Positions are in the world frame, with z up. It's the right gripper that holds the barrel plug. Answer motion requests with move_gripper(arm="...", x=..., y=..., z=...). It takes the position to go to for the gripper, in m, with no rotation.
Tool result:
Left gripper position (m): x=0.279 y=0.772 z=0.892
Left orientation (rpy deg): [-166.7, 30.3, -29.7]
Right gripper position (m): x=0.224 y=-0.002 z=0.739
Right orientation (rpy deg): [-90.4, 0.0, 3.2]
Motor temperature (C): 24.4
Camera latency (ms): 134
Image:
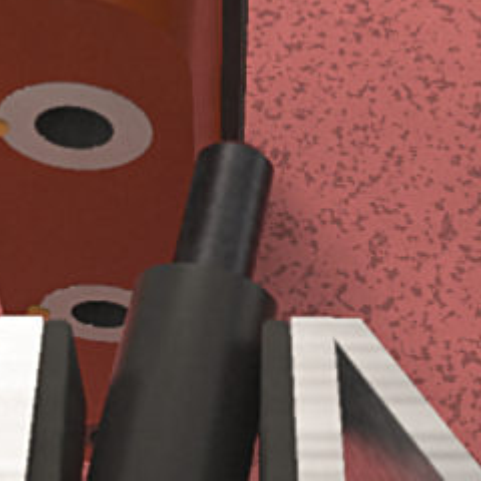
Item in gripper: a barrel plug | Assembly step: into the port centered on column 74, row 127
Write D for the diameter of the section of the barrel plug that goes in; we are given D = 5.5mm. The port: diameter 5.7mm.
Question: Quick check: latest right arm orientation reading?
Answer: [-90.4, 0.0, 3.2]
